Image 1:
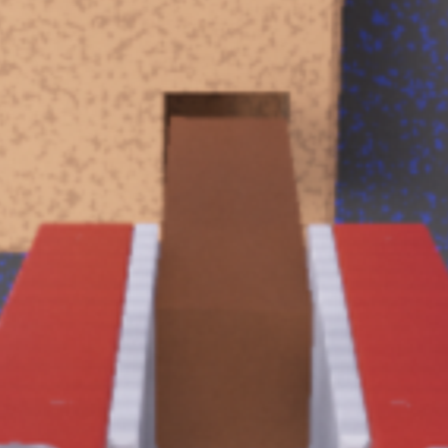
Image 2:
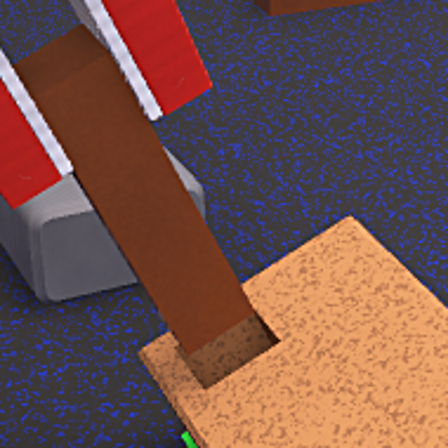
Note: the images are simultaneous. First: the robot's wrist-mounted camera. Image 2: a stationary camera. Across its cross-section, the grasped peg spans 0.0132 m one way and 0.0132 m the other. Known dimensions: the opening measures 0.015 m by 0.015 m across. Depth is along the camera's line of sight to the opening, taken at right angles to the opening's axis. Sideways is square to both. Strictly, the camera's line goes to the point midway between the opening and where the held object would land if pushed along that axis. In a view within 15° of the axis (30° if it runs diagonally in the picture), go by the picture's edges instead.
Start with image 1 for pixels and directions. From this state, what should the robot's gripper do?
It's lined up and straight, so guide it straight in.
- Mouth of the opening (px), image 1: (225, 152)
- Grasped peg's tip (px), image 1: (228, 172)
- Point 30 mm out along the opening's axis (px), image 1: (227, 246)
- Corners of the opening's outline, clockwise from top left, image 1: (161, 91), (290, 92), (287, 212), (162, 211)
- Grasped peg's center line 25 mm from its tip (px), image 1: (230, 255)
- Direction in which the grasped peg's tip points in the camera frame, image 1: [0.00, -0.37, 0.93]
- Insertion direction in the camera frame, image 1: [0.00, -0.37, 0.93]
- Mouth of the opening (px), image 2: (226, 344)
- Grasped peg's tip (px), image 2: (207, 315)
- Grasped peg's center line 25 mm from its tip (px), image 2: (141, 203)
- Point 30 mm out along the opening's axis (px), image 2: (149, 212)
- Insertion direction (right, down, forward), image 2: [0.36, 0.71, 0.60]
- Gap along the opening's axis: 7.2 mm
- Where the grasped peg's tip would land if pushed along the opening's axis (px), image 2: (225, 345)
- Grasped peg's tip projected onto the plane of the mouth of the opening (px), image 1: (227, 152)
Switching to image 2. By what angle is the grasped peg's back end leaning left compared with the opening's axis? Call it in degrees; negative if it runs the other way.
0
